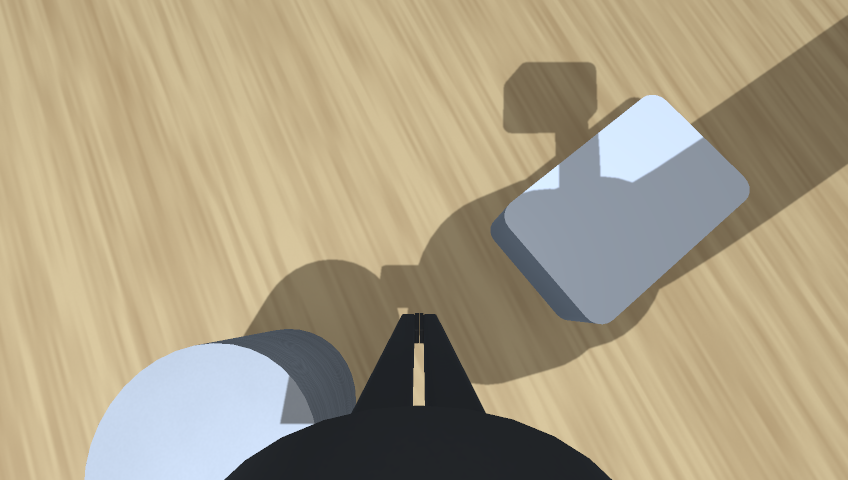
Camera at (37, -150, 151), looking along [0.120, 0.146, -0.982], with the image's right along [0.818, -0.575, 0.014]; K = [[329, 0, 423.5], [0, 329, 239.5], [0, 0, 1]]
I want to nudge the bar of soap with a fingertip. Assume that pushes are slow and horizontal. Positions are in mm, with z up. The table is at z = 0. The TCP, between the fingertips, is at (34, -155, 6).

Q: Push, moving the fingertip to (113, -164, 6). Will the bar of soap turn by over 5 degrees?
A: No.

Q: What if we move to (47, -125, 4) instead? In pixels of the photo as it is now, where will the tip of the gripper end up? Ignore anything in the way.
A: (405, 244)
